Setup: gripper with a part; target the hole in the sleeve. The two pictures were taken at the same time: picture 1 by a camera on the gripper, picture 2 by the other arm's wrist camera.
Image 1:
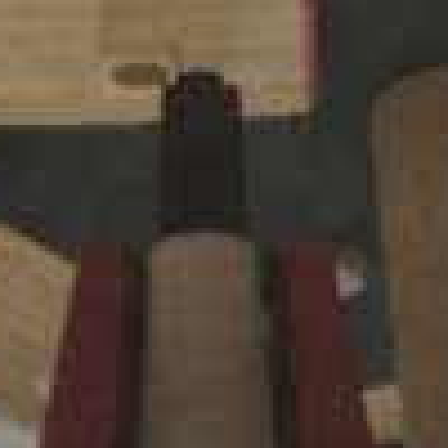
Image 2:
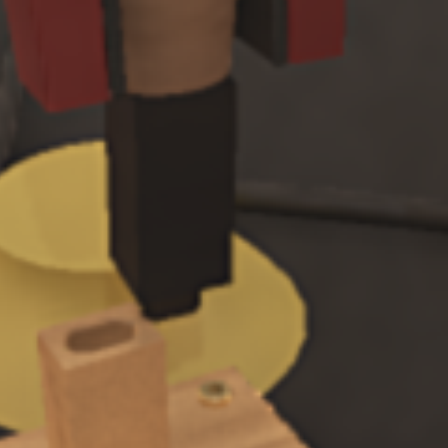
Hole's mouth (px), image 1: (141, 76)
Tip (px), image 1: (200, 78)
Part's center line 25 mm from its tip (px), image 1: (202, 234)
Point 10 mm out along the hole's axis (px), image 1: (138, 131)
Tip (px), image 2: (170, 309)
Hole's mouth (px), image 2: (100, 334)
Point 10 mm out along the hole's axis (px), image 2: (94, 251)
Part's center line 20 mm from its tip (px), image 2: (169, 142)
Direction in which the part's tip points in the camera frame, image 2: [-0.04, 0.71, 0.70]
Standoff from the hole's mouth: 0.7 mm
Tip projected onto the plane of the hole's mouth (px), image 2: (170, 315)
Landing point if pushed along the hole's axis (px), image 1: (200, 74)
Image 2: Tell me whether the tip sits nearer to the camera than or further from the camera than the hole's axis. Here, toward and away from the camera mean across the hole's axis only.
Further
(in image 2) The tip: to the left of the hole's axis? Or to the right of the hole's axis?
Right
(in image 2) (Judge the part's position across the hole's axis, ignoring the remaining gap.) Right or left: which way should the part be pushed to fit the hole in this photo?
It should be pushed to the left.
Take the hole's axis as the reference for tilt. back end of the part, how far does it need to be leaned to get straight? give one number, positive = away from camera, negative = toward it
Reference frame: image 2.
+3°
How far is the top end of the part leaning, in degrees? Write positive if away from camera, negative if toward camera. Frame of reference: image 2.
-3°
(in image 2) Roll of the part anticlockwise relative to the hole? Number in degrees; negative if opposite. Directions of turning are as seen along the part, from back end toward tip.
-5
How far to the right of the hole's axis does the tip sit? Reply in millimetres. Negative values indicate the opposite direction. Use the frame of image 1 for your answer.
+7.8
